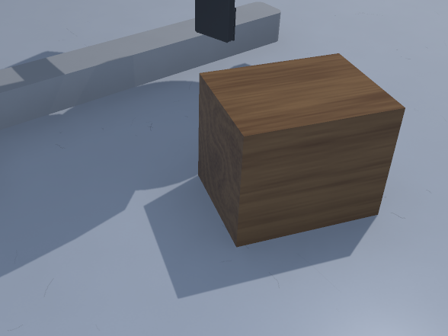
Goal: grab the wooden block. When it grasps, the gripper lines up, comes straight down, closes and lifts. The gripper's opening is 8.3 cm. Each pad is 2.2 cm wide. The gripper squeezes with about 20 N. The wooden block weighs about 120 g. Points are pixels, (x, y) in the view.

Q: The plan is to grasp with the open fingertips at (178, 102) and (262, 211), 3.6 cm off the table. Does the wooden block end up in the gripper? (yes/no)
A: yes
